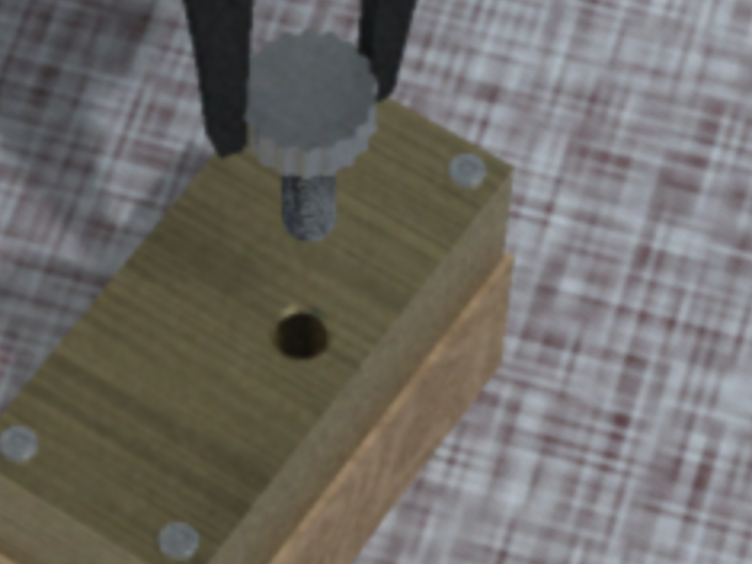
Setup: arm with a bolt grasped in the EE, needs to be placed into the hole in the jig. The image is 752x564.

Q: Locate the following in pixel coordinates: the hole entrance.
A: (301, 332)
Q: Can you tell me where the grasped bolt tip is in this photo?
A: (308, 219)
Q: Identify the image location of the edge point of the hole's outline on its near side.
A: (300, 355)
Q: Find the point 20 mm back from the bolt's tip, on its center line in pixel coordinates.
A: (308, 154)
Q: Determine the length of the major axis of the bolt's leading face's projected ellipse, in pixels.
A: 53
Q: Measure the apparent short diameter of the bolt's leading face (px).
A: 47
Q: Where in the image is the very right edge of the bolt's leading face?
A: (335, 219)
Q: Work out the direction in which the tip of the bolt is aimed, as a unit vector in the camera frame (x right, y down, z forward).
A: [0.06, 0.39, 0.92]
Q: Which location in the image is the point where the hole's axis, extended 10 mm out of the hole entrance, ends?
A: (303, 298)
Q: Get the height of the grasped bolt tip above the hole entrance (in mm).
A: 35
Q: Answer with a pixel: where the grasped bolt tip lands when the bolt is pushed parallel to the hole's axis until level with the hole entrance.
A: (303, 343)
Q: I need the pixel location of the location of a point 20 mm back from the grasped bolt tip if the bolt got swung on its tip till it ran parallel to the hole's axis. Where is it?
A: (312, 141)
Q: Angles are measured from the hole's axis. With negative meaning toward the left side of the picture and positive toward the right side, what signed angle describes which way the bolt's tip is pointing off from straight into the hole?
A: +2°
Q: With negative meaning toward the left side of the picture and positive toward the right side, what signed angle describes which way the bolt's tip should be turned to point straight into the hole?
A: -2°
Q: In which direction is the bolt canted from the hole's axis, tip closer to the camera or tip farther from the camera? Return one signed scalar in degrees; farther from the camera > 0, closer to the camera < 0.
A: 6
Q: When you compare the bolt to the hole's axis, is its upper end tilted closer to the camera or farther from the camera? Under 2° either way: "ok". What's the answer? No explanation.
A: closer
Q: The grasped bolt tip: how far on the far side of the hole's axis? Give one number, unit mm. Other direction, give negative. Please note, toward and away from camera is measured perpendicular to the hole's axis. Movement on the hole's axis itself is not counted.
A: -2
